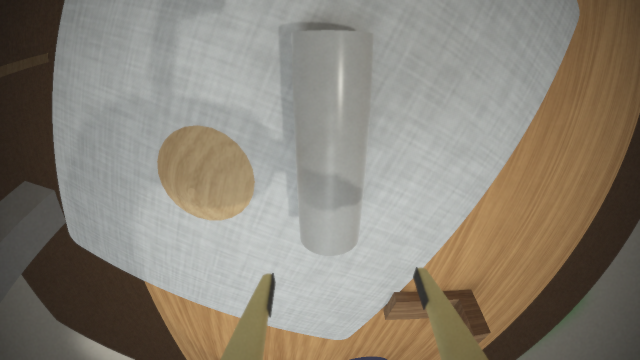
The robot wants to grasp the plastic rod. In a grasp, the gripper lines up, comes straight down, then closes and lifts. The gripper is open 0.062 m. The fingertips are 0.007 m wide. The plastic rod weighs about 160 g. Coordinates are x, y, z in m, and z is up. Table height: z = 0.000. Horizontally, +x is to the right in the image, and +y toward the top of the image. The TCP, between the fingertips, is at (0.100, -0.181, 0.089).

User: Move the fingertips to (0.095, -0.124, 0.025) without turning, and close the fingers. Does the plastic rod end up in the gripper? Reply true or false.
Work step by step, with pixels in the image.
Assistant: Open fingertips: (273, 108) and (387, 107)
Their height above the table: 0.025 m
Way in: clear.
The fingers overlap it by 0.017 m from their tips.
Width at the pads: 0.040 m
Once gripped, the pads press on it about 15° from head-on.
Weight: about 160 g
Center of mass: (331, 148), 0.026 m horizontally from the middle of where it's gripped
The pads can hold that.
Answer: true
